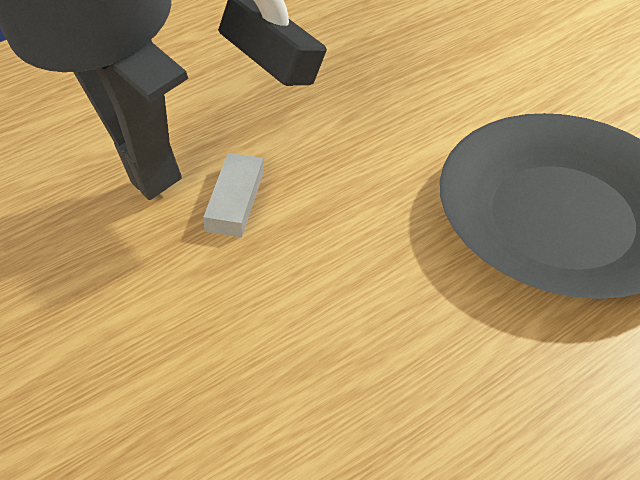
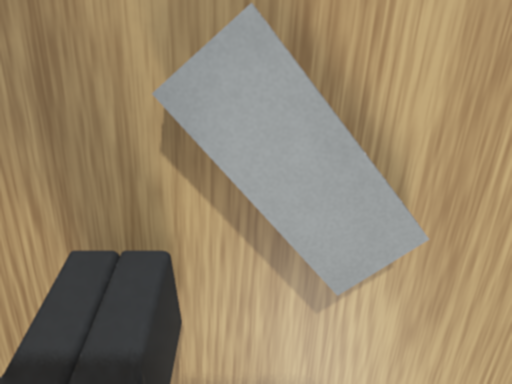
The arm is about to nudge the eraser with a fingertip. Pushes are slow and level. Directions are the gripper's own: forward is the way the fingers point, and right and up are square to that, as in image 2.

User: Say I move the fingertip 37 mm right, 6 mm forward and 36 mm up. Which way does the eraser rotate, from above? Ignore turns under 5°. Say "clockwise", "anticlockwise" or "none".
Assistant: clockwise
